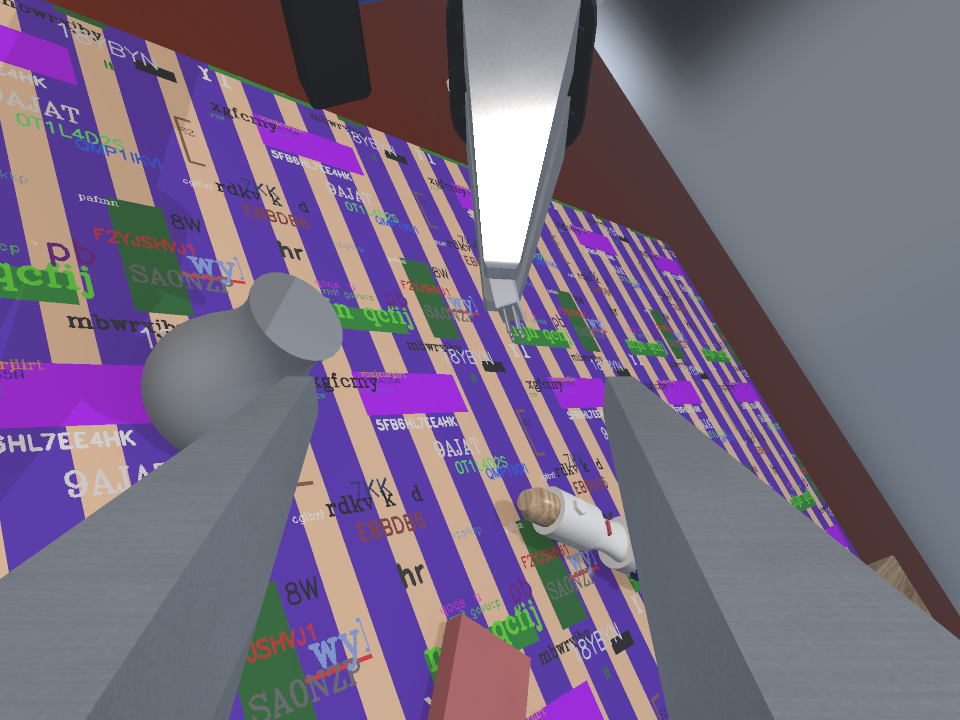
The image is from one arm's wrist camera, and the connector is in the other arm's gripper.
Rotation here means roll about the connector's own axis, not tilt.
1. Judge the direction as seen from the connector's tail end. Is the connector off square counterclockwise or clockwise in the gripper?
Clockwise

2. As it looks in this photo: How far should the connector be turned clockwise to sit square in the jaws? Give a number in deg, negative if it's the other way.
16

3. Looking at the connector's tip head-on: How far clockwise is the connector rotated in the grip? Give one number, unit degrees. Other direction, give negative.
-16
